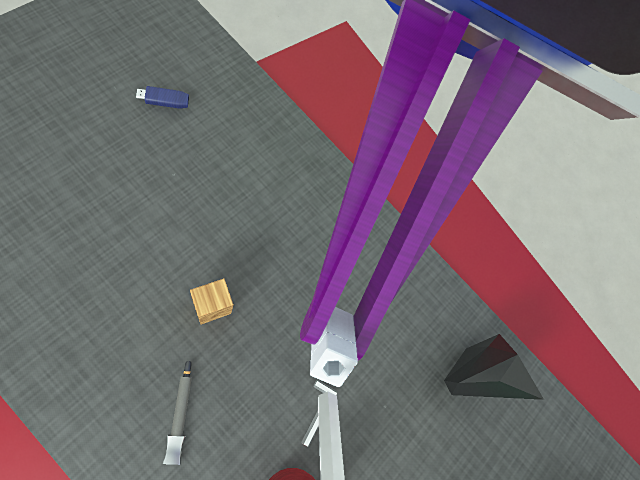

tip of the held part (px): (327,398)
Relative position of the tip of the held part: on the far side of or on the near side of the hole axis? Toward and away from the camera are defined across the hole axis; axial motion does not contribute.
far side
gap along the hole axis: 10.6 mm
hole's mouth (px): (333,369)
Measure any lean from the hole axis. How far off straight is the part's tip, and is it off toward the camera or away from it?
2°, away from the camera
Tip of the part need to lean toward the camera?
Yes
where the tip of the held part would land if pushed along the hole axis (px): (327,372)
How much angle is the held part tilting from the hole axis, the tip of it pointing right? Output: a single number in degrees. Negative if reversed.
-3
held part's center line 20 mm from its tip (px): (331,458)
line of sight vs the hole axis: 41°
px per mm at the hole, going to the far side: 2.6
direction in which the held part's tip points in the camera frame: [-0.03, -0.39, 0.92]
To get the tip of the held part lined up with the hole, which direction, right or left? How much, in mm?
right, 1.9 mm
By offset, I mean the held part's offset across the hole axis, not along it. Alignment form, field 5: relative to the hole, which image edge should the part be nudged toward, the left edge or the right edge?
Right edge
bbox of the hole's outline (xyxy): [323, 361, 343, 376]
